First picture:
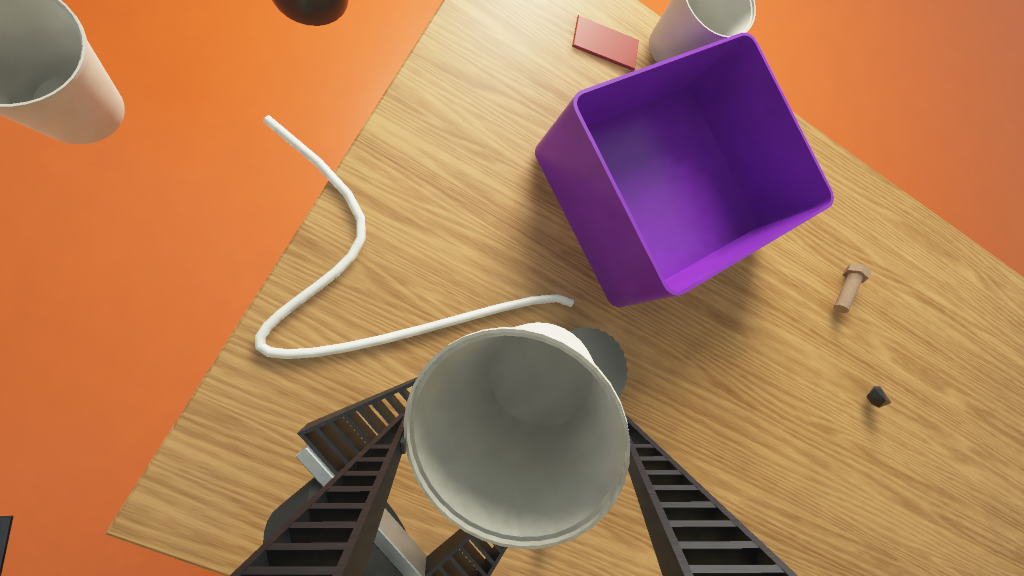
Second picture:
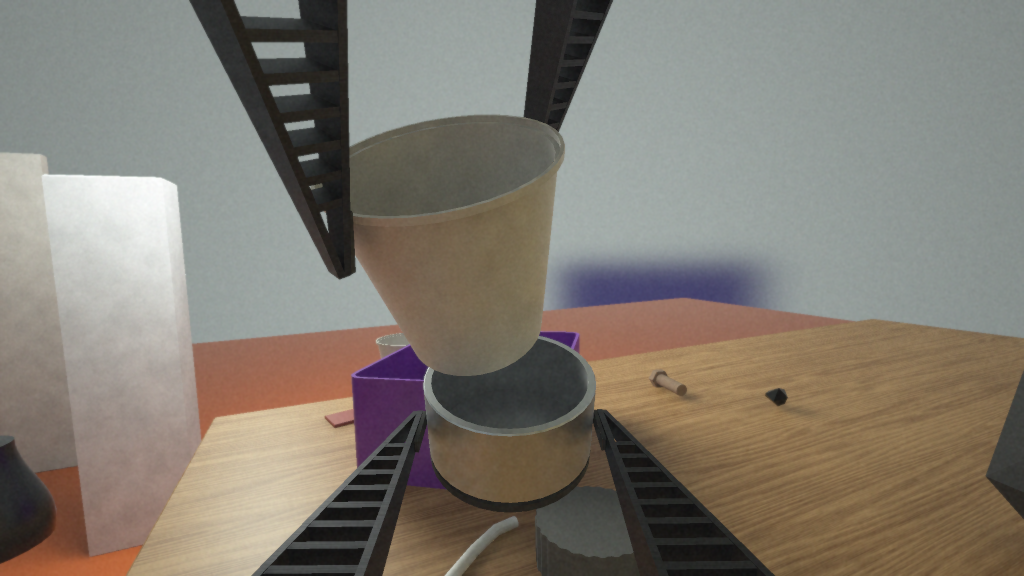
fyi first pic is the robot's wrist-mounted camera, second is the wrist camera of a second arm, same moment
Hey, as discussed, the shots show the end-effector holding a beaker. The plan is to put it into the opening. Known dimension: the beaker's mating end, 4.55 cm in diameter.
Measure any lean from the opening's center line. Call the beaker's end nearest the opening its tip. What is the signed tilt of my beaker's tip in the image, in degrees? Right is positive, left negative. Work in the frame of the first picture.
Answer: 14.7°
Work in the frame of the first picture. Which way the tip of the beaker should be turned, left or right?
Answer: It should be turned to the left.
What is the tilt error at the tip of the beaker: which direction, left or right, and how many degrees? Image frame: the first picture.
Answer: Right, 14.7°
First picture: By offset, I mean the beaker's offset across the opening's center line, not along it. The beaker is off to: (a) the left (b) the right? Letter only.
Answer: b
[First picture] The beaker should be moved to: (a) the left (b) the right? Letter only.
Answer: a
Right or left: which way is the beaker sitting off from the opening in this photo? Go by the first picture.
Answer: right
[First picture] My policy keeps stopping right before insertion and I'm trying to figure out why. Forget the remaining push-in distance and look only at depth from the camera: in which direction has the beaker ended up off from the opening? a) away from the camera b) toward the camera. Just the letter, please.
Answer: b
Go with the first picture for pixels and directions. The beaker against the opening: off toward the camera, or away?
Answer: toward the camera
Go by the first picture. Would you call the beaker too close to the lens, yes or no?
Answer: Yes
